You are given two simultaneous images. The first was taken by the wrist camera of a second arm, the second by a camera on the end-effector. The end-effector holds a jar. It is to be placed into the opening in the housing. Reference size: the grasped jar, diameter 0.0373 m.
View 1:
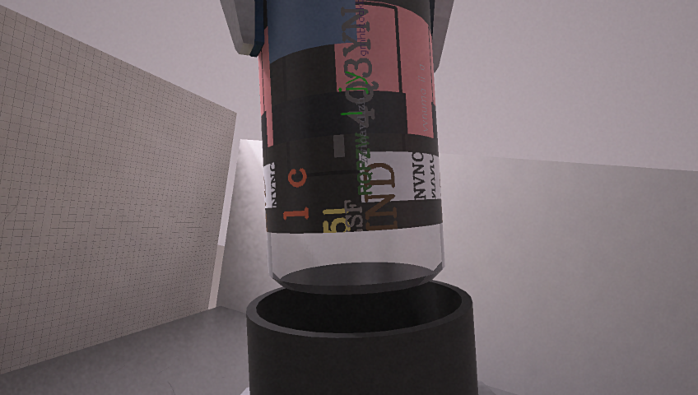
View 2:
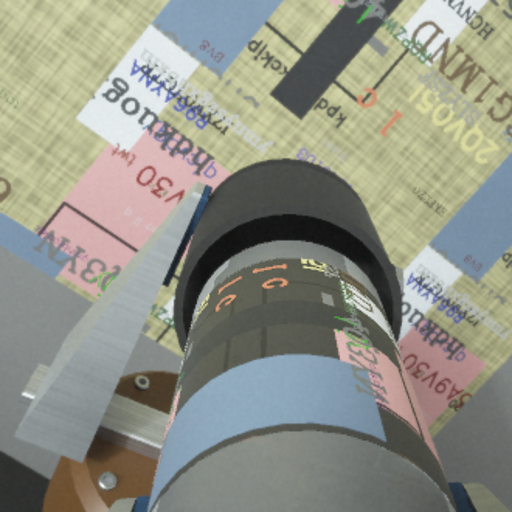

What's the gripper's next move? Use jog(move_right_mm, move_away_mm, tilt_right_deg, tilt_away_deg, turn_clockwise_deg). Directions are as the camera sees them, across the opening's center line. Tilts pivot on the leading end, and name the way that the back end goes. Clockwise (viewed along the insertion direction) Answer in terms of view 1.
jog(0.0, 0.0, 0, 0, 0)
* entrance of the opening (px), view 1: (357, 296)
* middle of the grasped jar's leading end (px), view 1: (356, 274)
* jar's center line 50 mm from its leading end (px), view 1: (344, 47)
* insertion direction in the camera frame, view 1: [0.05, 1.00, -0.03]
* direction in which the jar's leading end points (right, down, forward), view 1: [0.05, 1.00, -0.03]
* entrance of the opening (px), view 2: (287, 314)
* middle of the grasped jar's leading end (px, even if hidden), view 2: (288, 325)
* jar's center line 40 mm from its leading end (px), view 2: (296, 469)
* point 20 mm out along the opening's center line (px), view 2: (291, 369)
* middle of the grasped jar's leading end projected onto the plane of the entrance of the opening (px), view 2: (287, 314)
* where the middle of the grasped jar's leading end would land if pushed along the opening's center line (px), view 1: (357, 296)
